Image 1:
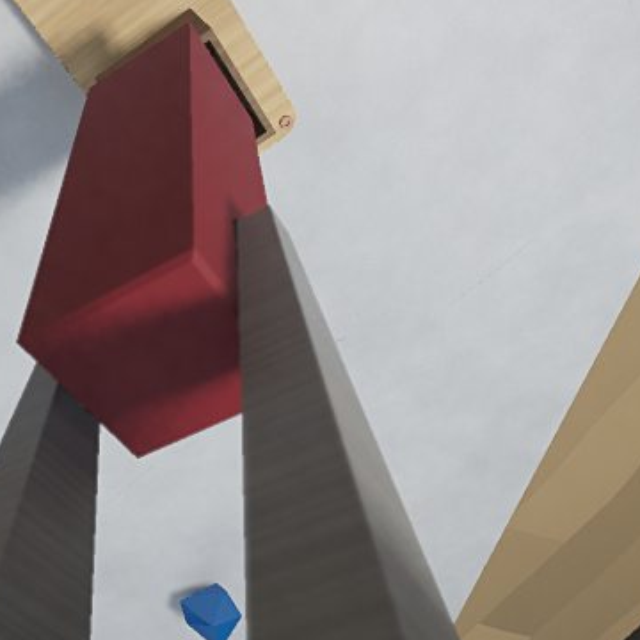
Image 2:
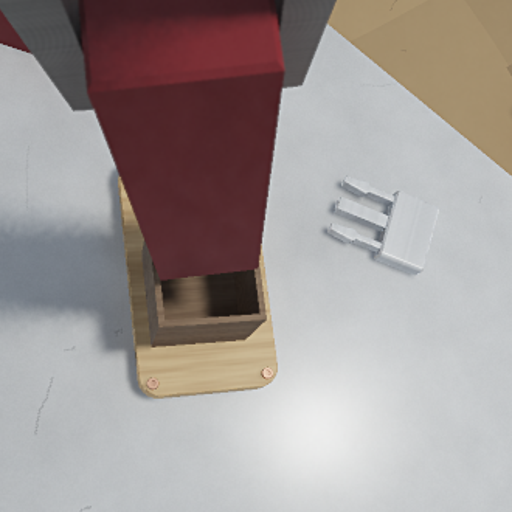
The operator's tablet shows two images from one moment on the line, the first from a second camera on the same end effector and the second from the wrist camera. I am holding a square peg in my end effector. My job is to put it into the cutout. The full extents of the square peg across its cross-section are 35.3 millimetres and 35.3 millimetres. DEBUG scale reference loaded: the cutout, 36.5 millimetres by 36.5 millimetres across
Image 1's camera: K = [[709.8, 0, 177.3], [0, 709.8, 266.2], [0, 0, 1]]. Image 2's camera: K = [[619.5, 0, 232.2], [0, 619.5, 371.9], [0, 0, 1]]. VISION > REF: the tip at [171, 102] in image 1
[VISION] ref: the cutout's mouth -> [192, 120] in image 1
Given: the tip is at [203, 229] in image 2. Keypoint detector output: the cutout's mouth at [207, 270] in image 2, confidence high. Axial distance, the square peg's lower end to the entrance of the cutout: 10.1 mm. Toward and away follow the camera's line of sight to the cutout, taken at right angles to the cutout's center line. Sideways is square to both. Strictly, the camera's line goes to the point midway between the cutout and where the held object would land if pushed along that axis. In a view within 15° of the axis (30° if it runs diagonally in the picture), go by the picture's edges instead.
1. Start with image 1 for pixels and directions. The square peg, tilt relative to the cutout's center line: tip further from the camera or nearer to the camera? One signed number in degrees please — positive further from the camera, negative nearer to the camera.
-1

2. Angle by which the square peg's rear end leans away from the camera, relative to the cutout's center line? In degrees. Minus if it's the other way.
1

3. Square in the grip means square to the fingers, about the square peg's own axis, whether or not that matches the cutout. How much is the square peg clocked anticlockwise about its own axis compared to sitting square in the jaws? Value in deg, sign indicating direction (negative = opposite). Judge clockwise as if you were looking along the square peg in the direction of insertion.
0
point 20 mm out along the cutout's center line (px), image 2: [217, 251]
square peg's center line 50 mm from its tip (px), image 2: [196, 163]
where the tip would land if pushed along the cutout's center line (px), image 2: [199, 239]
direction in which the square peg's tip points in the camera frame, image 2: [0.00, 0.15, 0.99]
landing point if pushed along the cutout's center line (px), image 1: [166, 93]
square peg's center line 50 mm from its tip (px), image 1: [169, 183]
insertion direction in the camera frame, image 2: [-0.20, 0.16, 0.97]

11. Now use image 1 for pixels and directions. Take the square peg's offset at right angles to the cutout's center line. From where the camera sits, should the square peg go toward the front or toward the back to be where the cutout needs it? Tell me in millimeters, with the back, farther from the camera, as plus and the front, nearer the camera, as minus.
+12.2 mm

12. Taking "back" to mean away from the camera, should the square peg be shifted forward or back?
back
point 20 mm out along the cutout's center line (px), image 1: [204, 141]

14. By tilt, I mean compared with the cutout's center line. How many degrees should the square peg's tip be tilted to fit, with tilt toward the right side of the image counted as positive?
-12°

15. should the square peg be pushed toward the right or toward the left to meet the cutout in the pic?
toward the right

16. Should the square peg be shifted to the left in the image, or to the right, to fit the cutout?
It should be shifted to the right.
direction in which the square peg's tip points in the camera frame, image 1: [0.01, -0.58, 0.81]
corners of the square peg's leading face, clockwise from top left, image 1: [95, 87], [188, 26], [246, 117], [157, 169]

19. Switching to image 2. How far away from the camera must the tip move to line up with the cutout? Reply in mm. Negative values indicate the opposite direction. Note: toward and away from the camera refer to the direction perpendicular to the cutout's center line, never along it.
-9.8

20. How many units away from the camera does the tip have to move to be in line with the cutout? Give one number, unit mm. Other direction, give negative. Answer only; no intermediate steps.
-9.8

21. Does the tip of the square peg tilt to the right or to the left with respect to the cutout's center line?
right

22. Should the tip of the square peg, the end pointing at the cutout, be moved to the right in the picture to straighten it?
No
